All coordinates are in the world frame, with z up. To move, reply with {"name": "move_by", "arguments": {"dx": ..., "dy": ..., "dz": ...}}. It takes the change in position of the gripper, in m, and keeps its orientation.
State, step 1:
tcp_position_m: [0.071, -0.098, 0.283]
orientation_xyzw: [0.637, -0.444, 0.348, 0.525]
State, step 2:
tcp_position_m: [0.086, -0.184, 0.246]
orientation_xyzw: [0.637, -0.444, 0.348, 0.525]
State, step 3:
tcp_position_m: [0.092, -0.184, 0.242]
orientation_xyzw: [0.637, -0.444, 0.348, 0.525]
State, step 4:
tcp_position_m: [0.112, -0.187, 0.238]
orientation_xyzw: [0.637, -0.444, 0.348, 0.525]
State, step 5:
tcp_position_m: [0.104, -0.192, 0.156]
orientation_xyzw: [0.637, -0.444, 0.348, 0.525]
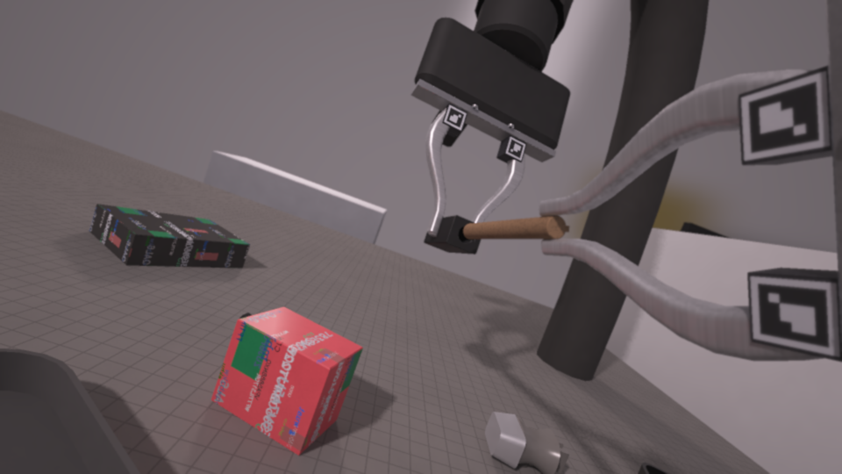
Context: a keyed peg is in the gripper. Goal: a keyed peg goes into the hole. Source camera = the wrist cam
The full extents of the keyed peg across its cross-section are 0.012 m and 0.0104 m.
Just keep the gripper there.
{"name": "move_by", "arguments": {"dx": 0.000, "dy": 0.000, "dz": 0.000}}
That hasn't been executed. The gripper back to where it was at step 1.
{"name": "move_by", "arguments": {"dx": -0.033, "dy": 0.094, "dz": 0.127}}
